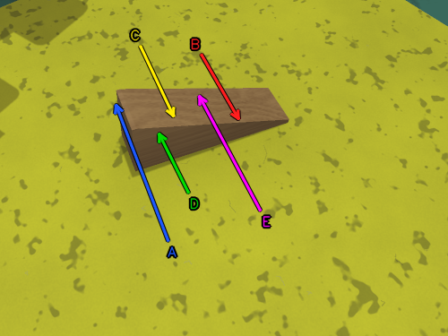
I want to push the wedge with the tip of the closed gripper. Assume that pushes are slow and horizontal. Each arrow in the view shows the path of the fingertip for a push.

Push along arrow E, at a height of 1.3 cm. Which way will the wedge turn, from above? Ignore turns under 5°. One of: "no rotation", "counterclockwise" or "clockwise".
counterclockwise

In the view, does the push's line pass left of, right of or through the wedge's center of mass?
Right of it

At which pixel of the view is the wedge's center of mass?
(186, 121)

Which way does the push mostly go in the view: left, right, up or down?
up

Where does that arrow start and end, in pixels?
From (260, 210) to (199, 96)
